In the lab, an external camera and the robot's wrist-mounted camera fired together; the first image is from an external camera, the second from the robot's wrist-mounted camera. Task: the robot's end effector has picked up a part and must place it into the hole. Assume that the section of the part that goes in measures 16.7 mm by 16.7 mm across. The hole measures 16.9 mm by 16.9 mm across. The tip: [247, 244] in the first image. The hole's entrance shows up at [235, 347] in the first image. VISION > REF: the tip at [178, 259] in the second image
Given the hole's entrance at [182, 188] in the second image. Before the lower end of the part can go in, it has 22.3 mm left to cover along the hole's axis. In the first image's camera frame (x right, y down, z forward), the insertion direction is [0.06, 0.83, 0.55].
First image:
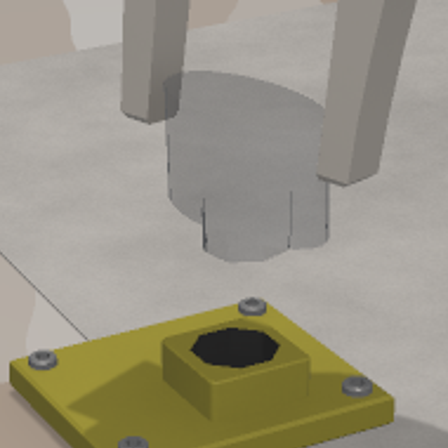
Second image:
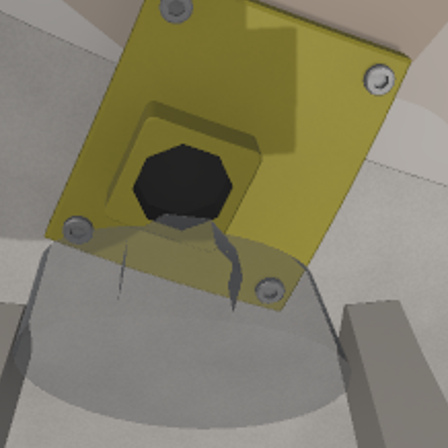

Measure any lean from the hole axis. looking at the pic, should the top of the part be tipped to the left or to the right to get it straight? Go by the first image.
right
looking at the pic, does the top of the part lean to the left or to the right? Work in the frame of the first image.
left
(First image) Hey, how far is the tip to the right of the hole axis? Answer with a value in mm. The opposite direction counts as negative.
+2.1
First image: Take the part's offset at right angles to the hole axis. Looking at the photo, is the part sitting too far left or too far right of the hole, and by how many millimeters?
Too far right, 2.1 mm
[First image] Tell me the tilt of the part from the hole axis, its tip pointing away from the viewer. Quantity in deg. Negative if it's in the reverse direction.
+1
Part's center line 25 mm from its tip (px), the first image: [244, 122]
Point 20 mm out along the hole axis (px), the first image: [236, 256]
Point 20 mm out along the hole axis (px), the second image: [186, 243]
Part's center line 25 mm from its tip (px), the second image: [184, 354]
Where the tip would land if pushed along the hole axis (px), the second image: [175, 196]
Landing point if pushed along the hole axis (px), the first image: [245, 346]
